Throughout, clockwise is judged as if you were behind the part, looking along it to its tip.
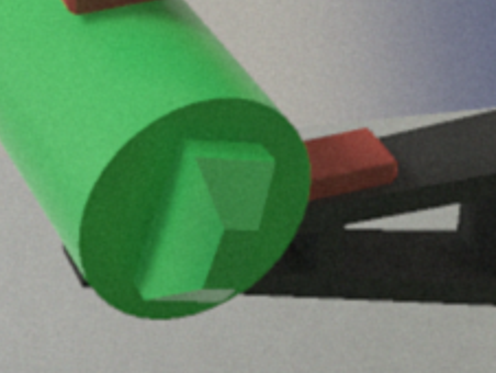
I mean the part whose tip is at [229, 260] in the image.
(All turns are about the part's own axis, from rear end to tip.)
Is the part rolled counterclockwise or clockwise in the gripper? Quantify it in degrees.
Counterclockwise, 19 deg
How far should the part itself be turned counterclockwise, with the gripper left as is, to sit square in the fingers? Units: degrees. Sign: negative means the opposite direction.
-19
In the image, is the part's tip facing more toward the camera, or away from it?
Toward
